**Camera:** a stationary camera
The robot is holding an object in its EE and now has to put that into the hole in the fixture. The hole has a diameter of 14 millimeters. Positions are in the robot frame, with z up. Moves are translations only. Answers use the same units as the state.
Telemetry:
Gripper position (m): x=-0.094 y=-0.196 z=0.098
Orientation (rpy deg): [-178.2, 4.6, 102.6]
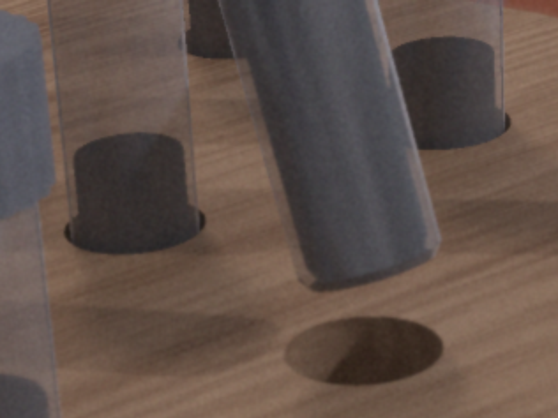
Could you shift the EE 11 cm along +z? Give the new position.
x=-0.094 y=-0.196 z=0.208
